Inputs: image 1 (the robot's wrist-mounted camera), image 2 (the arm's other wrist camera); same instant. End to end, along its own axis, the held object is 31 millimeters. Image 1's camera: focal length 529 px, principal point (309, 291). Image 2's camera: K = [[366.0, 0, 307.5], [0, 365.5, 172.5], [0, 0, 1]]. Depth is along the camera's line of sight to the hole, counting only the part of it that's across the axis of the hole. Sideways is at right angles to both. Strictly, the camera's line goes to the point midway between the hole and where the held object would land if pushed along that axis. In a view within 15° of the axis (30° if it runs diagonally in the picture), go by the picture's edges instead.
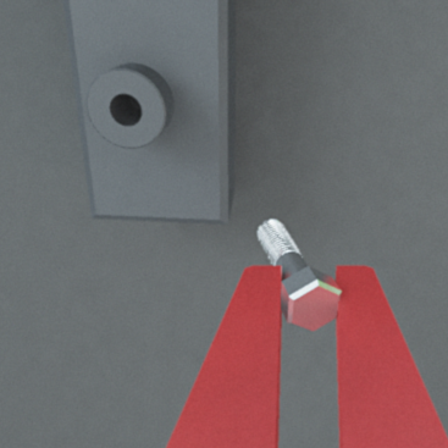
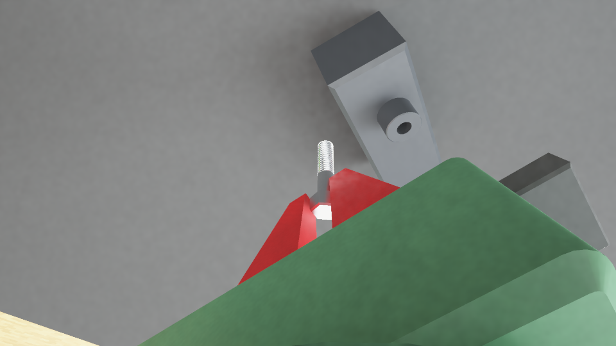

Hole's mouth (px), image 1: (125, 110)
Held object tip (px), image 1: (270, 231)
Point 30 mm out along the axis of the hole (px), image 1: (80, 143)
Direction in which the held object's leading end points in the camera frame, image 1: [-0.31, -0.52, 0.80]
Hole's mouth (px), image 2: (404, 128)
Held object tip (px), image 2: (325, 145)
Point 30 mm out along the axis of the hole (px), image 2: (436, 178)
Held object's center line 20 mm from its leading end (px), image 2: (325, 186)
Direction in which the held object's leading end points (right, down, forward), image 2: [0.03, -0.76, 0.65]
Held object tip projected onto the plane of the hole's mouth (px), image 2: (319, 130)
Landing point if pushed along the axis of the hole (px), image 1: (270, 216)
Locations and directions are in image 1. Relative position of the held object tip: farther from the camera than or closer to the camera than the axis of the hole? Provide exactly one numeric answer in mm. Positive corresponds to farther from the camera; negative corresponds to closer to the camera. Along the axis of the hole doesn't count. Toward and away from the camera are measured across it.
7.8
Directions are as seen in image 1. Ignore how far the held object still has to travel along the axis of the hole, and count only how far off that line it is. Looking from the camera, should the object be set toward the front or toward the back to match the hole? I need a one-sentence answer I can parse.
It should be set toward the front.
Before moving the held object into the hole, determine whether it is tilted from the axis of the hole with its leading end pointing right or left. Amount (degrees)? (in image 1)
15 deg left
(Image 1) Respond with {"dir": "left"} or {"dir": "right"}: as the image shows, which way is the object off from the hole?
{"dir": "right"}
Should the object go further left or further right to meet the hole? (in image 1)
left
